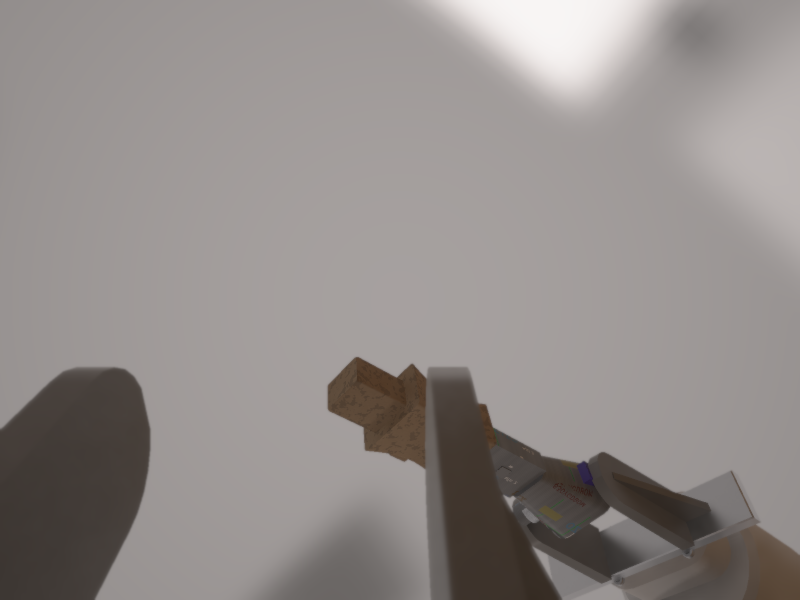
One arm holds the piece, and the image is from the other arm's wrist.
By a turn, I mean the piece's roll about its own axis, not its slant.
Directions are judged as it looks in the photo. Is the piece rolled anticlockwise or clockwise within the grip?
Anticlockwise

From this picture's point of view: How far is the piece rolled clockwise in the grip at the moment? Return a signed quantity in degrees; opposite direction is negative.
-7

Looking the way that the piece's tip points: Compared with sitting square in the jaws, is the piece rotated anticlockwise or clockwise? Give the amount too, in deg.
Clockwise, 7°

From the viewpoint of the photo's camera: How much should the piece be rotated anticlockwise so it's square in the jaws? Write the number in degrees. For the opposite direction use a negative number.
-7
